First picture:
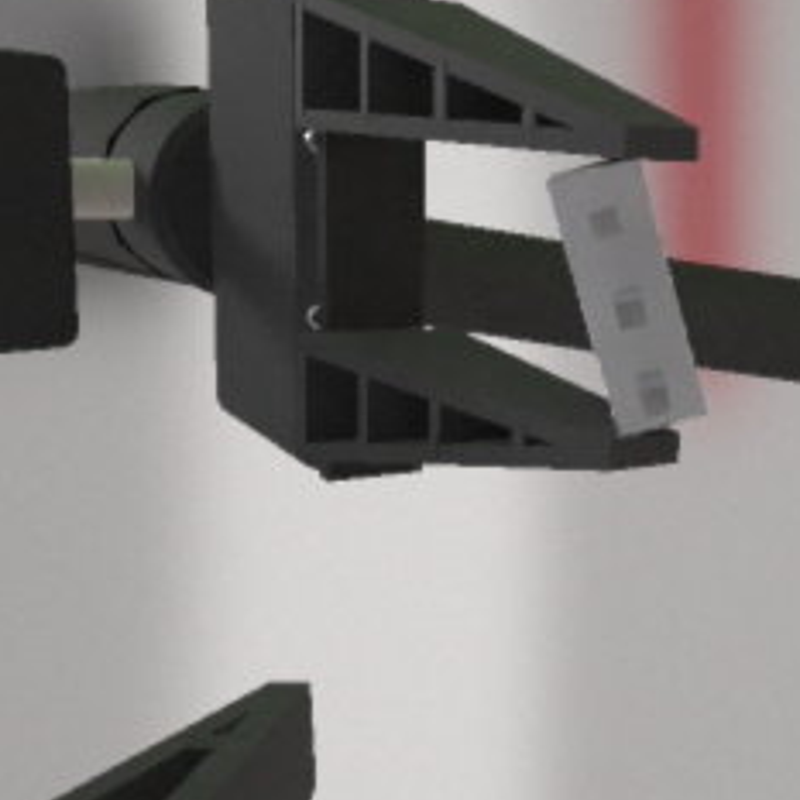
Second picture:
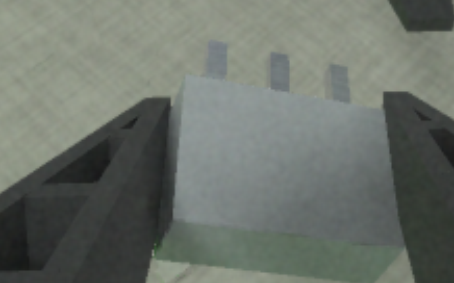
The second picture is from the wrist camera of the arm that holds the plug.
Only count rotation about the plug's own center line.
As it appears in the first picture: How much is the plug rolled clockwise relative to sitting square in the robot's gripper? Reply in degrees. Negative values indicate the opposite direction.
-18.8
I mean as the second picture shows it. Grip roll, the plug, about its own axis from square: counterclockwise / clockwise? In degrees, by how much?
Clockwise, 18.8°
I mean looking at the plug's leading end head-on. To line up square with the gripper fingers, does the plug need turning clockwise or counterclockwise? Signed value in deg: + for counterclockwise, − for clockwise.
-18.8
